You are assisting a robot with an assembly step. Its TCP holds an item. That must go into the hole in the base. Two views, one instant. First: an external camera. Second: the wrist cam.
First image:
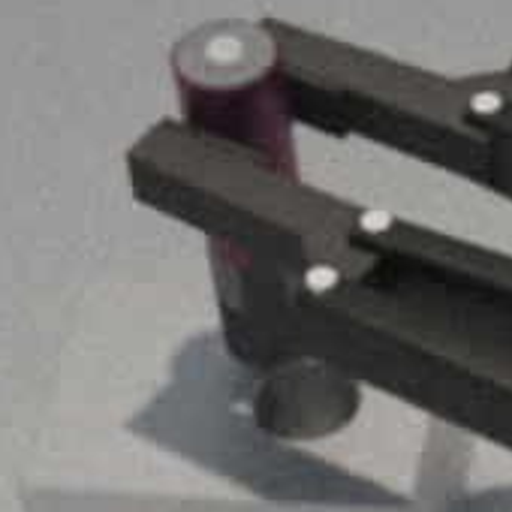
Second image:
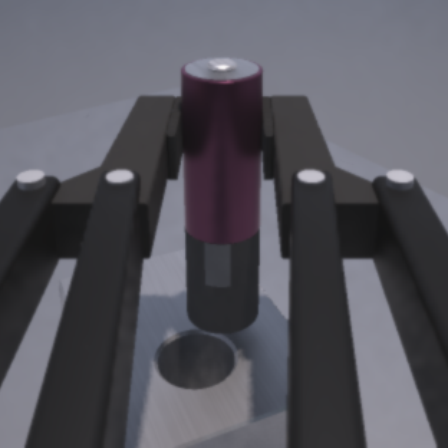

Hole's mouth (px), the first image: (305, 399)
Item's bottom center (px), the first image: (275, 334)
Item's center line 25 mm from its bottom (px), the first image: (257, 231)
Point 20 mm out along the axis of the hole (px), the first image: (292, 319)
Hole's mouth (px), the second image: (196, 357)
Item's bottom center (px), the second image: (222, 311)
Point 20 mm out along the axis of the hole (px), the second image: (194, 289)
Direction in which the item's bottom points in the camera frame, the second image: [-0.01, 0.94, 0.35]
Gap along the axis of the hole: 0.0058 m
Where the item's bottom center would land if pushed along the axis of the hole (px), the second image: (223, 329)
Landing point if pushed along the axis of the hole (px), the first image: (279, 357)
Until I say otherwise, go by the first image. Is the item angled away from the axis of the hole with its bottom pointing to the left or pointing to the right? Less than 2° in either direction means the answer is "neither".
neither
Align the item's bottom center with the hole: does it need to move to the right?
Yes
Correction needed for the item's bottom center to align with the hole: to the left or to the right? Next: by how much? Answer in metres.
Right, 0.0032 m
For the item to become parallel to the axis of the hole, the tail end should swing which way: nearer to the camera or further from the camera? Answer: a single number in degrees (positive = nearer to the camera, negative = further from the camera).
1
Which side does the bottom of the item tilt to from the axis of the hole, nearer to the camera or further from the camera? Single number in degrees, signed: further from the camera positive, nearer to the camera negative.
-1
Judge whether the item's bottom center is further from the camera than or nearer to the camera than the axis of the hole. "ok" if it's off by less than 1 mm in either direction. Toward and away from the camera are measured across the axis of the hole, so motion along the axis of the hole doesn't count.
Further
